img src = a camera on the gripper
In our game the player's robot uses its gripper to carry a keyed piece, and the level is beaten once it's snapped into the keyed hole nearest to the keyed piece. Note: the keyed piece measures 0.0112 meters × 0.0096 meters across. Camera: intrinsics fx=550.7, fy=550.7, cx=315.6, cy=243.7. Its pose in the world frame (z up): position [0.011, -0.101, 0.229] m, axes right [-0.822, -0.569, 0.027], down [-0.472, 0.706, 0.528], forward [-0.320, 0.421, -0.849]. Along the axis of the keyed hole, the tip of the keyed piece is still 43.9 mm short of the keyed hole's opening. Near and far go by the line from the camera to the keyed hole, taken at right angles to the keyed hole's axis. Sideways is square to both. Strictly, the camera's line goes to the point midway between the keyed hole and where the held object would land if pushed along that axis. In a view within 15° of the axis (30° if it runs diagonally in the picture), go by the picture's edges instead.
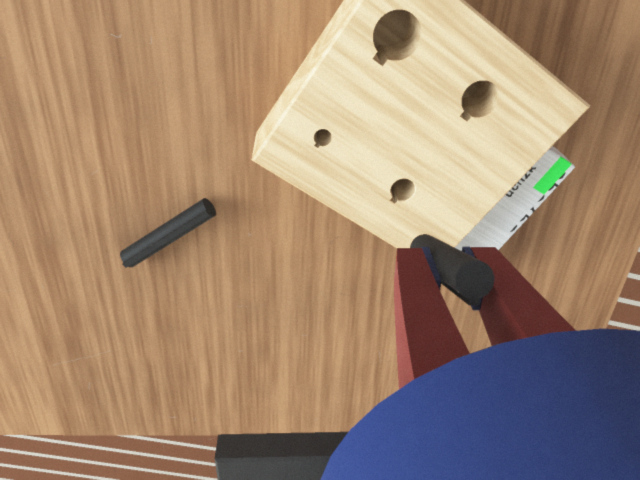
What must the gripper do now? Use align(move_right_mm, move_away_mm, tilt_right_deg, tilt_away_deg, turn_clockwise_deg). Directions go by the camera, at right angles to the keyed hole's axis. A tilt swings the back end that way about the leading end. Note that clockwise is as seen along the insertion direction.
align(0.0, 0.1, -10, 21, 35)
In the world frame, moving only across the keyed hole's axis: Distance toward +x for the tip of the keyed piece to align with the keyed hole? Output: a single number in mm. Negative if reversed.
-0.1
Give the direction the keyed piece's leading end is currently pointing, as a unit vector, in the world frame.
[-0.21, 0.34, -0.92]
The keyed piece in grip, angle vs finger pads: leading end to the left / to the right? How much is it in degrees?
Left, 1 degree
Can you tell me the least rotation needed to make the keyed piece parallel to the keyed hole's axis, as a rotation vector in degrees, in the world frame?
[-20, -12, 0]
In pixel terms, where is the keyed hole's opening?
(403, 190)
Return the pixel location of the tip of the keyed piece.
(424, 248)
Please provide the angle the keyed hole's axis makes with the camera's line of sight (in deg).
28 degrees
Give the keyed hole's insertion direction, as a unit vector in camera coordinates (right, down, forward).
[-0.03, -0.53, 0.85]
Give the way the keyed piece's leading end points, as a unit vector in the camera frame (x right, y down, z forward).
[-0.05, -0.14, 0.99]
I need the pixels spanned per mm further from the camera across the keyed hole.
2.2
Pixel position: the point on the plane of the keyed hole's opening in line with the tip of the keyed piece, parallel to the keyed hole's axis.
(402, 189)
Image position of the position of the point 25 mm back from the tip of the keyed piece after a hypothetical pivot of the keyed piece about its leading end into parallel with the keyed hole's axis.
(440, 293)
